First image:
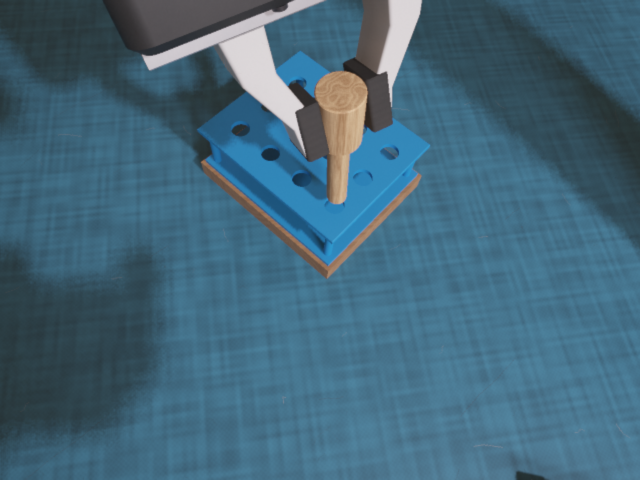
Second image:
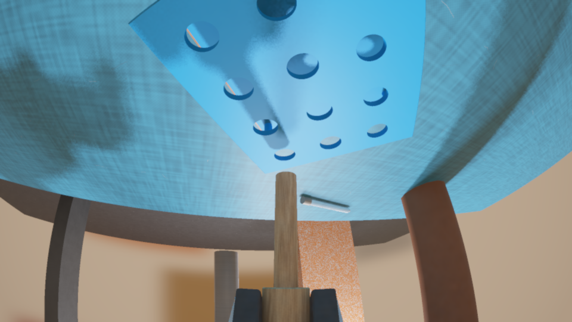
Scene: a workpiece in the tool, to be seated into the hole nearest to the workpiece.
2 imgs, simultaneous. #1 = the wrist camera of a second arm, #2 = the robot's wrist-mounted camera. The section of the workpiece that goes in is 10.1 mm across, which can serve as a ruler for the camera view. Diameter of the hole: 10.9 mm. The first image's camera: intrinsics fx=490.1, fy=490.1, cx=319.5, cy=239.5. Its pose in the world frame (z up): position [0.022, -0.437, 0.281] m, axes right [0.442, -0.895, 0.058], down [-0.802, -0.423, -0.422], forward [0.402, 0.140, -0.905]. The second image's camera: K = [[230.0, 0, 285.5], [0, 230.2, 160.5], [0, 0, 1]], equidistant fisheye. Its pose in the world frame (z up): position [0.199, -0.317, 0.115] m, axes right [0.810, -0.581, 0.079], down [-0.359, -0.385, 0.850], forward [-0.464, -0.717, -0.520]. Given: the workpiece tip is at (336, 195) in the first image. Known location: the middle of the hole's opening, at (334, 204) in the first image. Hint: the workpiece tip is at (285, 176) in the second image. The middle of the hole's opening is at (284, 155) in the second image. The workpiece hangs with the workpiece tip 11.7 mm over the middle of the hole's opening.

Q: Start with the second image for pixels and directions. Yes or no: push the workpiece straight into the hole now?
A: No. Tilt the workpiece's tail end 5° to the right, pivoting on its leading end. Move the workpiece 1 mm toward the viewer. Then slide it straight in.
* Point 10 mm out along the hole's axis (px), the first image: (336, 195)
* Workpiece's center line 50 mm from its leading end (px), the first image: (338, 138)
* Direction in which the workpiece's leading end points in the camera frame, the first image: [0.01, 0.39, 0.92]
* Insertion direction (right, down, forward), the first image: [-0.06, 0.42, 0.90]
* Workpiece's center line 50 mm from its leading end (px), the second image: (285, 283)
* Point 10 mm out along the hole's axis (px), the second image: (286, 172)
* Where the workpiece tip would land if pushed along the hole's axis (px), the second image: (284, 156)
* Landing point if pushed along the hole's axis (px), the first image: (334, 206)
